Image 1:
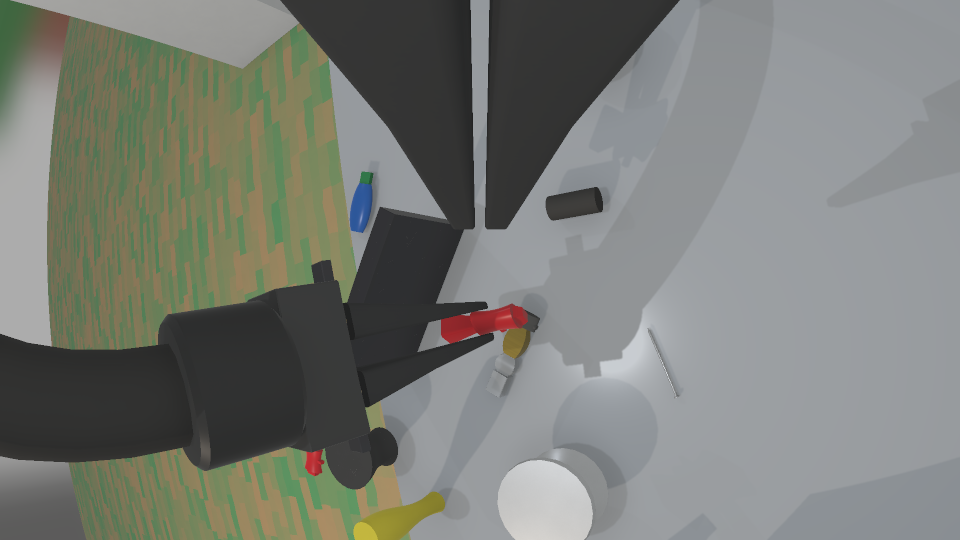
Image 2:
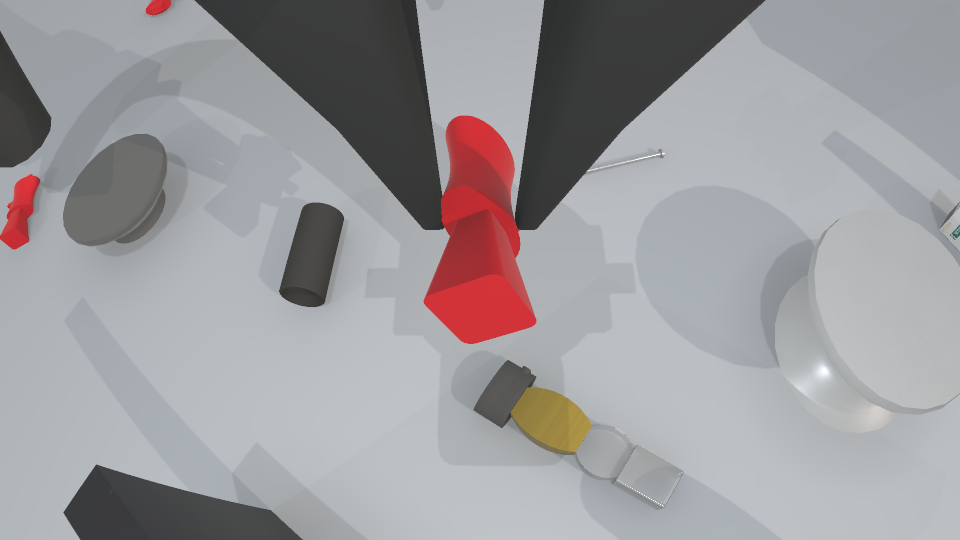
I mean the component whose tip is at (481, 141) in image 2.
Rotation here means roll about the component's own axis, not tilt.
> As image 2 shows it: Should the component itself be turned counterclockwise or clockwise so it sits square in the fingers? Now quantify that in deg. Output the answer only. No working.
clockwise, 28°

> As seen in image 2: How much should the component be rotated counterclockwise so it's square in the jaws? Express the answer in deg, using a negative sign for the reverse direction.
-28
